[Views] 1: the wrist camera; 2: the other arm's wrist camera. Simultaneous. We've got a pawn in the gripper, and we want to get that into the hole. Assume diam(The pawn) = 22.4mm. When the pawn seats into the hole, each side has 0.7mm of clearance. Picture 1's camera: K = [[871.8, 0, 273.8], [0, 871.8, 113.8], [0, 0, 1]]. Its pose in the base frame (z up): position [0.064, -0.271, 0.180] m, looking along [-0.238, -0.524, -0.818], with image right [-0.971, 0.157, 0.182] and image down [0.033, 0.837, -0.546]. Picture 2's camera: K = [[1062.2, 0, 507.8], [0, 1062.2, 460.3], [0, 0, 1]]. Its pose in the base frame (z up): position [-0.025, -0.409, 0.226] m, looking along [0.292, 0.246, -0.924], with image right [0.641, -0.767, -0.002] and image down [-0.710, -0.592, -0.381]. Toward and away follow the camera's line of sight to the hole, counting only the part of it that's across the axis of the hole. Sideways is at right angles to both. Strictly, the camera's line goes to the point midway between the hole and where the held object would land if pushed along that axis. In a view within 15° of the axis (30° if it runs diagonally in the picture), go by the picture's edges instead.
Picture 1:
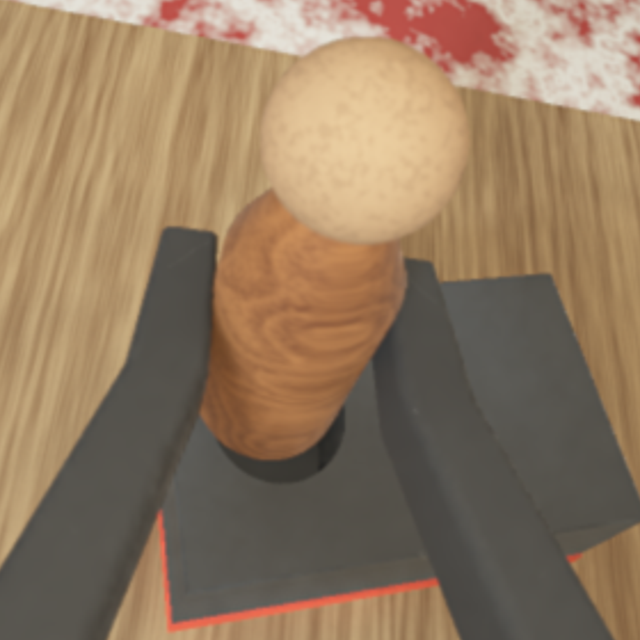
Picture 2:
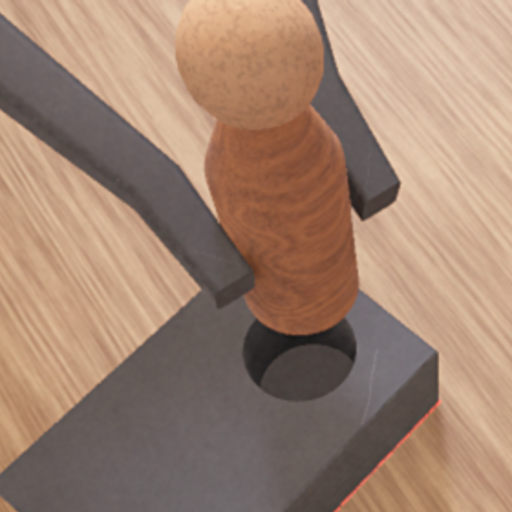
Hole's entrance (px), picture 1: (278, 412)
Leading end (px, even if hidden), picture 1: (266, 385)
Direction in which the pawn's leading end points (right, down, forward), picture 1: [-0.15, 0.61, 0.77]
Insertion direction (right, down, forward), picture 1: [-0.17, 0.61, 0.77]
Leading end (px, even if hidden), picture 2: (301, 284)
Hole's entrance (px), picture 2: (299, 349)
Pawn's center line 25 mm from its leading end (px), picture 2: (285, 212)
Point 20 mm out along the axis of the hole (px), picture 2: (286, 304)
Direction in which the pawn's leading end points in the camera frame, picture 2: [-0.07, 0.34, 0.94]
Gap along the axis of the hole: 18.3 mm
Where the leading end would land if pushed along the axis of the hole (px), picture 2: (312, 326)
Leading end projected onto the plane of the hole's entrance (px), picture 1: (248, 425)
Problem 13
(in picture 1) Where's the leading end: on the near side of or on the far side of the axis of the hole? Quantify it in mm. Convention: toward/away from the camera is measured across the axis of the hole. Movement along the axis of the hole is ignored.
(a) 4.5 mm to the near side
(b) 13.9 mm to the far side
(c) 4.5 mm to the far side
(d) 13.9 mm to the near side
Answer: a
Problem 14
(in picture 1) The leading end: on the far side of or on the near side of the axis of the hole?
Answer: Near side
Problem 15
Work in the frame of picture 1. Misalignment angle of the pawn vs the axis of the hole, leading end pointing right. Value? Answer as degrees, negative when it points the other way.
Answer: 1
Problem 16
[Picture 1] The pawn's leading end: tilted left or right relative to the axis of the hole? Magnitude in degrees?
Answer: Right, 1 degree
